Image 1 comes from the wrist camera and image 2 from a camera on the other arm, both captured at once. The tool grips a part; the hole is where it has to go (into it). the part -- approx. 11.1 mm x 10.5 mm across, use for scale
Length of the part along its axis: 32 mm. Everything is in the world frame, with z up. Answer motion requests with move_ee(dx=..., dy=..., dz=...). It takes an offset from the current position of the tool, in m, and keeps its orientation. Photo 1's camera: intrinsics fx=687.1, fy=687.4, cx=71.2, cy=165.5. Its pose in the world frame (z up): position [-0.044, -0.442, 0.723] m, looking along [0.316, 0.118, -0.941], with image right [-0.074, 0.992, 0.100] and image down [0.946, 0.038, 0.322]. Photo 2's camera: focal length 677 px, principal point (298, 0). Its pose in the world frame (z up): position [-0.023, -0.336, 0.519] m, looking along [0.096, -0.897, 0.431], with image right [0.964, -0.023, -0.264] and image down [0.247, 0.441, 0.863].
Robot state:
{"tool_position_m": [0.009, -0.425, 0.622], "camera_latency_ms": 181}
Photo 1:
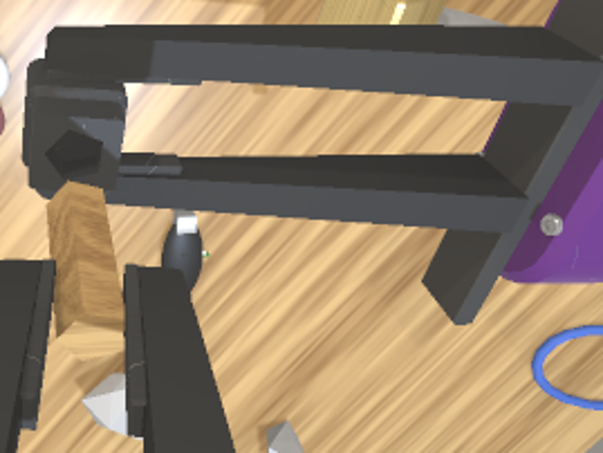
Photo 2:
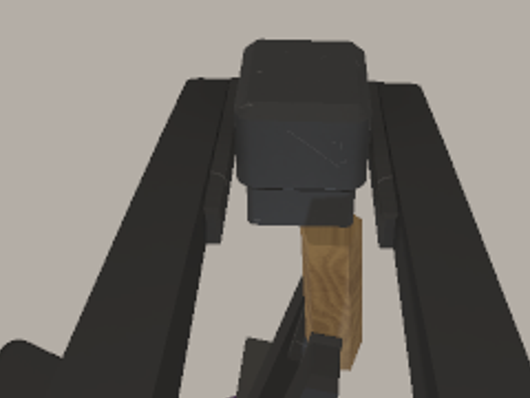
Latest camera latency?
181 ms

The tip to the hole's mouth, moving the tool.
move_ee(dx=-0.007, dy=0.000, dz=-0.007)
